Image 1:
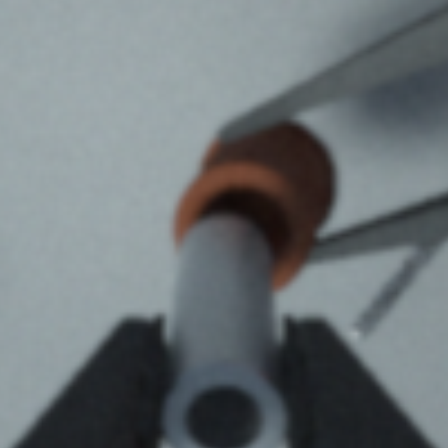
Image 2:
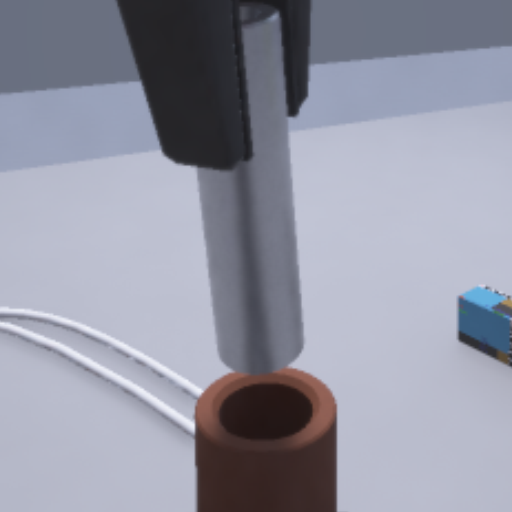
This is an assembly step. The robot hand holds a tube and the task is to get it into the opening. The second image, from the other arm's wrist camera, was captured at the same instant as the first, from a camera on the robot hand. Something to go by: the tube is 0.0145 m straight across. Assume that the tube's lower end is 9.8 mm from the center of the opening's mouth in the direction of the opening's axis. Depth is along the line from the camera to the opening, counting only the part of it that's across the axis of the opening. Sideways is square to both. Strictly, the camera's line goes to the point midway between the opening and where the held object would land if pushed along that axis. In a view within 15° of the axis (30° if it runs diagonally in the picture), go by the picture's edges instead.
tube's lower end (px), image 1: [224, 260]
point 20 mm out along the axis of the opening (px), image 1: [220, 274]
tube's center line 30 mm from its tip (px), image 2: [245, 181]
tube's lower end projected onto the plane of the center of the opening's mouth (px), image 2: [261, 397]
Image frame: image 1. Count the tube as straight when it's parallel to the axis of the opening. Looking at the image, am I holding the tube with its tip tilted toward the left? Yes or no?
Yes
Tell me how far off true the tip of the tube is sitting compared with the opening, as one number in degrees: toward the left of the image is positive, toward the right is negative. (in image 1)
8.6°
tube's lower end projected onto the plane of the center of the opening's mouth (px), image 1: [234, 241]
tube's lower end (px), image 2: [261, 343]
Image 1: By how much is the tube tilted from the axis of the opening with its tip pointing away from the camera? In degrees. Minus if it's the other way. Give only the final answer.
4.9
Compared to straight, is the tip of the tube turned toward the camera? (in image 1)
No
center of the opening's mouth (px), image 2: [265, 404]
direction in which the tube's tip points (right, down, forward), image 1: [0.00, -0.39, 0.92]
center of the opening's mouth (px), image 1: [242, 233]
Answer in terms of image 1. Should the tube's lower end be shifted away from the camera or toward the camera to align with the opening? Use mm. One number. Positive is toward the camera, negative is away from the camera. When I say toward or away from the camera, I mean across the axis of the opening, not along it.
1.9
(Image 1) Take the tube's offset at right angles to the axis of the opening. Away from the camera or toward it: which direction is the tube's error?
Away from the camera.
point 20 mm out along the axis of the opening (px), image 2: [264, 290]
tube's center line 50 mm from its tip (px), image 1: [224, 395]
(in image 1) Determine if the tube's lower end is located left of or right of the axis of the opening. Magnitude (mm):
left, 0.5 mm
